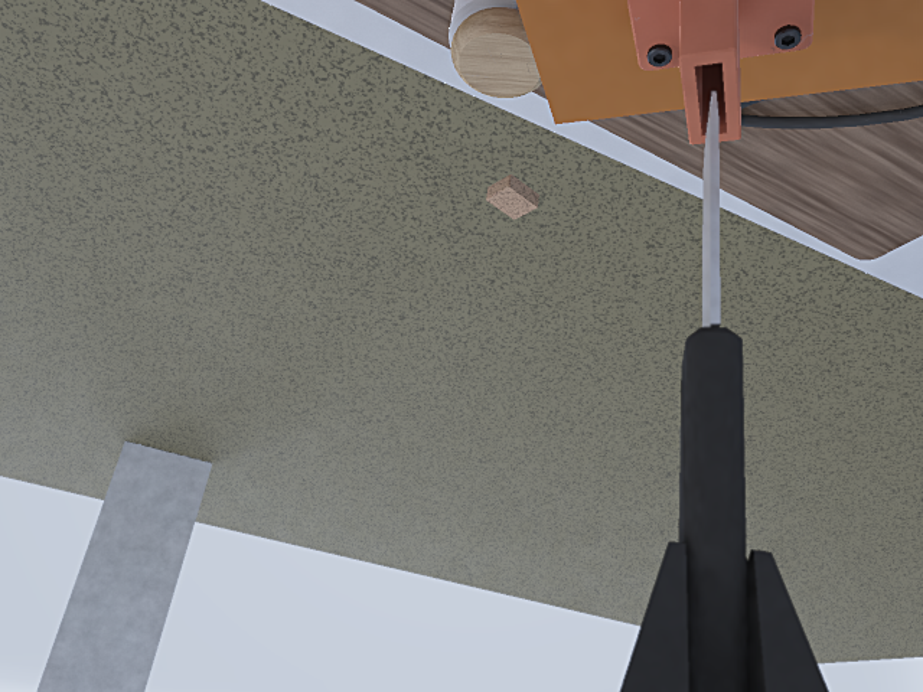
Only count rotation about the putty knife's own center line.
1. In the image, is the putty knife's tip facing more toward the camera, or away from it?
away
